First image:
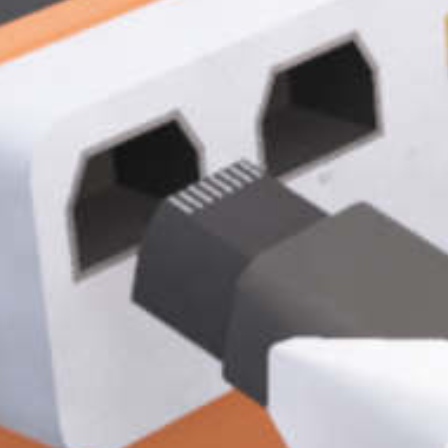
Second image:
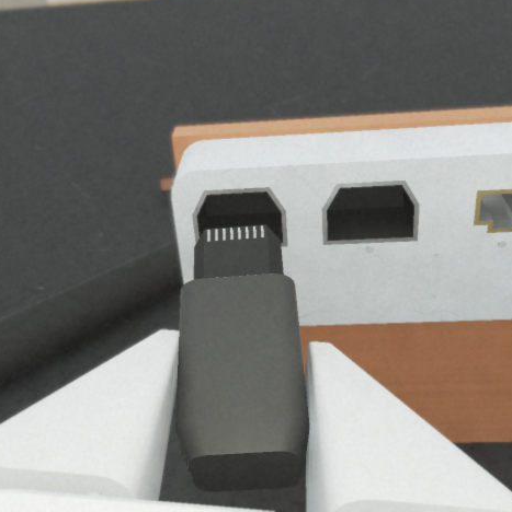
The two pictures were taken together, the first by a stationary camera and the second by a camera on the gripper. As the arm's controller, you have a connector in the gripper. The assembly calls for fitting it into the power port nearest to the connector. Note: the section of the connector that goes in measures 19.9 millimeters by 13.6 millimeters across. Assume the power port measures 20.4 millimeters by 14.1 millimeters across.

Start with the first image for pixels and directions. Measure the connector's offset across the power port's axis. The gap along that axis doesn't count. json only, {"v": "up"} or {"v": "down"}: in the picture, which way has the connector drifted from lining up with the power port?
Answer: {"v": "down"}
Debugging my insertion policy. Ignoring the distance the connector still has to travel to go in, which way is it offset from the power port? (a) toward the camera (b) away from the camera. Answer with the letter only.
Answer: b
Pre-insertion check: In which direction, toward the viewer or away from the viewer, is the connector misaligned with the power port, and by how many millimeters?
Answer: Away from the viewer, 1.1 mm
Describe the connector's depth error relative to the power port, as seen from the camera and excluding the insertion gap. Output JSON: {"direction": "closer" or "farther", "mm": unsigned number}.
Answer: {"direction": "farther", "mm": 1.1}
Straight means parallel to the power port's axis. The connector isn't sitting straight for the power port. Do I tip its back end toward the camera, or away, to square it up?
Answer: Toward
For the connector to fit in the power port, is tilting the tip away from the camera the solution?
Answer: Yes
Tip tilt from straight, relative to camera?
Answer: 13° toward the camera.
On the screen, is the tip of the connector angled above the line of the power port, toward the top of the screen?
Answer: Yes
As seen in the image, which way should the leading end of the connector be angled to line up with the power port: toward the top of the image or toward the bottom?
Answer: bottom
